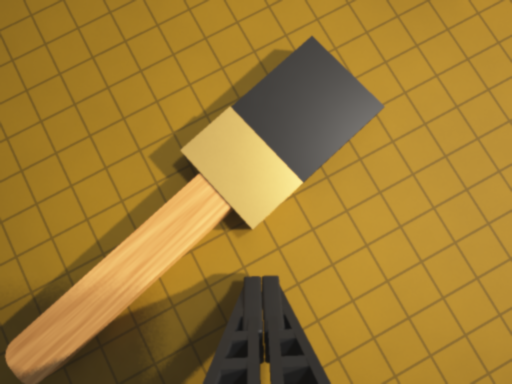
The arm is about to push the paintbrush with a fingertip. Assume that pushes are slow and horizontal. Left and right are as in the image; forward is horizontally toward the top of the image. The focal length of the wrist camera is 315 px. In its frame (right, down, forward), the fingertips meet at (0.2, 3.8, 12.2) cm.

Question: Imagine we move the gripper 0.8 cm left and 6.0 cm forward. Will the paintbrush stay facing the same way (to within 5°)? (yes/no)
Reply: no
